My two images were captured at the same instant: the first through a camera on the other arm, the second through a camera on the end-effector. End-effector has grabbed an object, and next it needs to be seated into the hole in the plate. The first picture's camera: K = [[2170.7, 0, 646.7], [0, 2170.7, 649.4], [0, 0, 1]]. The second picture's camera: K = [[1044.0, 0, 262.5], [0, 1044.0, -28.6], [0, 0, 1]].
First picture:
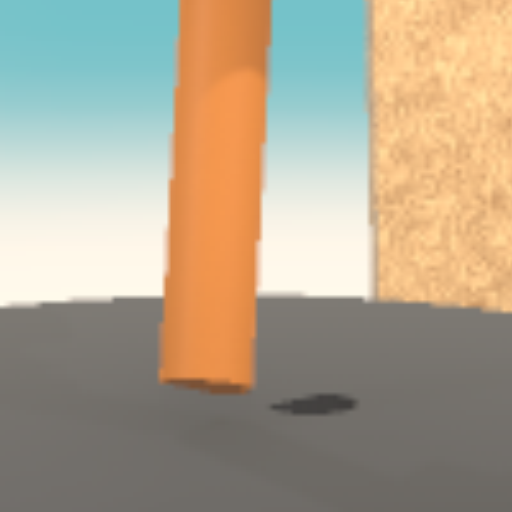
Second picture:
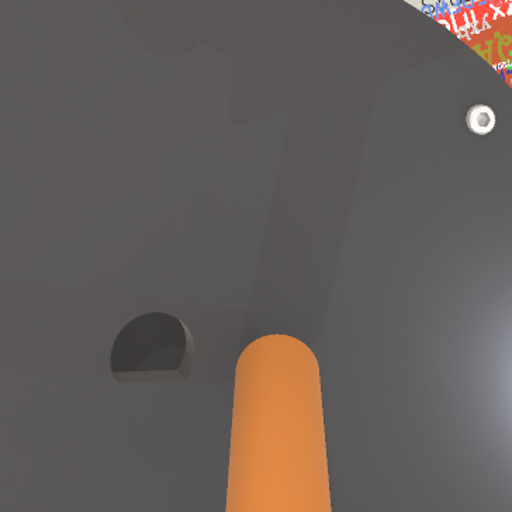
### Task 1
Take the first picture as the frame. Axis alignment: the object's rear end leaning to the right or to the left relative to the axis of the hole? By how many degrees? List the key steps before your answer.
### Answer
Leading end at (205, 386)
30 mm back along its center line: (217, 157)
If it were straight, that would be at (193, 150)
The difference has a component of 21.9 px to the right
At about 8.0 px/mm, that's 21.9 / 8.0 = 2.7 mm
Its rear end leans asin(2.7 / 30) = 5° that way, so its leading end points to the left
So: 5° right
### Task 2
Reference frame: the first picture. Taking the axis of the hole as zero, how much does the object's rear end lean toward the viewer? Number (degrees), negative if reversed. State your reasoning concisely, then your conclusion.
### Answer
If it were straight, the object would be seen about 77° from end-on
It's seen about 98° from end-on
Its rear end leans 98 - 77 = 21° away from the viewer, so its leading end points toward the viewer
So: -21
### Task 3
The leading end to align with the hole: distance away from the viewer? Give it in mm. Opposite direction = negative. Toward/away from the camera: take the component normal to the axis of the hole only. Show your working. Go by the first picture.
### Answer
The first picture: leading end at (205, 386), hole at (313, 403)
The second picture: leading end at (277, 374), hole at (152, 356)
Let g be the gap along the axis, d the offset away from the first picture's camera, and s the offset to the right in the first picture
s ≈ -14.0 mm
In the first picture it looks 2.4 mm out along the axis: 0.97 g + 0.23 d + 0.01 s = 2.4
In the second picture it looks 12.0 mm across the axis (right is positive): -0.99 d - 0.17 s = 12.0
Solving: g = 4.9 mm, d = -9.7 mm
So: 9.7
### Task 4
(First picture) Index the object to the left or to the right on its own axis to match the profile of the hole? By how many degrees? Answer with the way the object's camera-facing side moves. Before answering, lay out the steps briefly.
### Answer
Across its leading end, its midline runs from (172, 379) to (237, 393)
Matched to the hole, that would run from (169, 379) to (240, 393)
So it's rolled about 6° to the right
So: 6° left
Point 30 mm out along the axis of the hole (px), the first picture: (306, 179)
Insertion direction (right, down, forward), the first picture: [-0.02, 0.94, 0.34]
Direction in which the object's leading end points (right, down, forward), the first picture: [-0.05, 1.00, -0.03]
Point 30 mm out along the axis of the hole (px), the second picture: (208, 430)
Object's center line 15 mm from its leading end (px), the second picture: (277, 434)
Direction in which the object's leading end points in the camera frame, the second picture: [0.01, -0.13, 0.99]
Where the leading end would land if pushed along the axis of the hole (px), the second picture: (266, 364)
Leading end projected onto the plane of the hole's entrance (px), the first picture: (207, 423)
